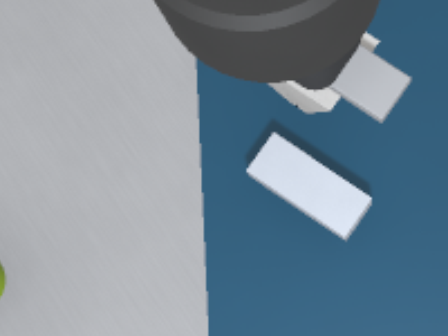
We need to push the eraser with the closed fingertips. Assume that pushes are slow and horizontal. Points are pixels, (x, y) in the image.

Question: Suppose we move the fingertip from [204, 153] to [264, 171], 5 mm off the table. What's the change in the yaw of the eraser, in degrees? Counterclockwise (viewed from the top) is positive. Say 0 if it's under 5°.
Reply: 0
